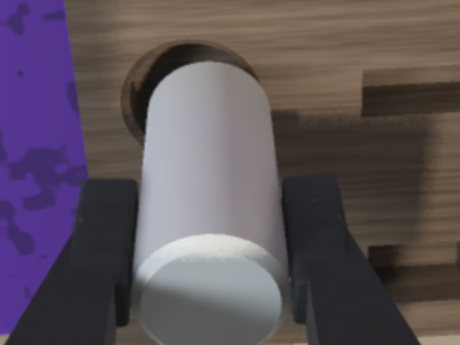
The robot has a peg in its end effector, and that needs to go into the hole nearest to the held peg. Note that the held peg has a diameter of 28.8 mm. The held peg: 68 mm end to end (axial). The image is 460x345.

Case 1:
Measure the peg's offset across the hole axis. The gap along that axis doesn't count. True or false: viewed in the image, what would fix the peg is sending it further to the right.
False
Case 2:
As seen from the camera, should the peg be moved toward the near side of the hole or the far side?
near
